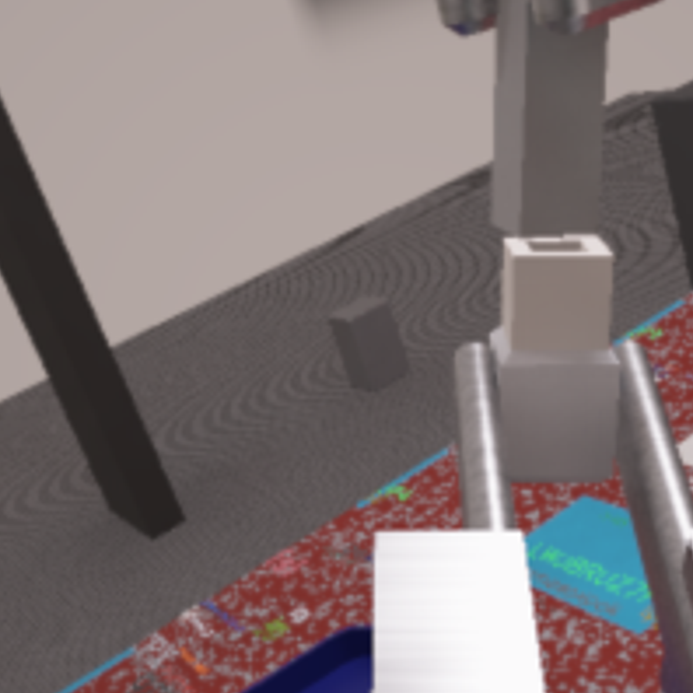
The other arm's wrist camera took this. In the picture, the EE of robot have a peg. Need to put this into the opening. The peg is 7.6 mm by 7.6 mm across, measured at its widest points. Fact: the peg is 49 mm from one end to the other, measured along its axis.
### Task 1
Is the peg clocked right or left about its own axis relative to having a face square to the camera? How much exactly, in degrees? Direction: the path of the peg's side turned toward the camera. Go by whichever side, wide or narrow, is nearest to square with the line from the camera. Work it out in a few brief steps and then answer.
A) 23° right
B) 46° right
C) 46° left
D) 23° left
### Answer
Across its tip, its midline runs from (504, 231) to (579, 225)
Square to the camera, that would run from (502, 227) to (583, 229)
So it's rolled about 23° right
Final answer: A
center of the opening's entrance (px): (556, 246)
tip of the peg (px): (542, 228)
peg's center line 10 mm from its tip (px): (547, 120)
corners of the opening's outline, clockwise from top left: (524, 240), (580, 240), (590, 251), (531, 251)
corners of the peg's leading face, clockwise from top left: (491, 222), (563, 217), (597, 234), (519, 239)
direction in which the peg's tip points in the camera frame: [0.01, 0.94, 0.34]
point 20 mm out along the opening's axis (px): (562, 100)
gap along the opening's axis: 11.5 mm
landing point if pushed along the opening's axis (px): (538, 345)
